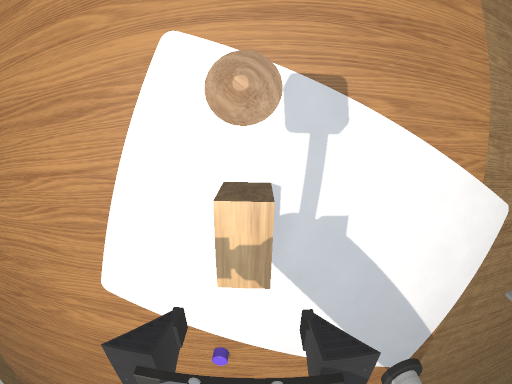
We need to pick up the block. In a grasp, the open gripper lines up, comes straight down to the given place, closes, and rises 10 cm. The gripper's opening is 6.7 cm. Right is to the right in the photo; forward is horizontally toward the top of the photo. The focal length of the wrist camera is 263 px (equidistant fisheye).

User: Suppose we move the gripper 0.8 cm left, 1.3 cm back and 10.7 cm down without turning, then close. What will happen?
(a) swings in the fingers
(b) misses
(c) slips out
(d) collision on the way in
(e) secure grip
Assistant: e
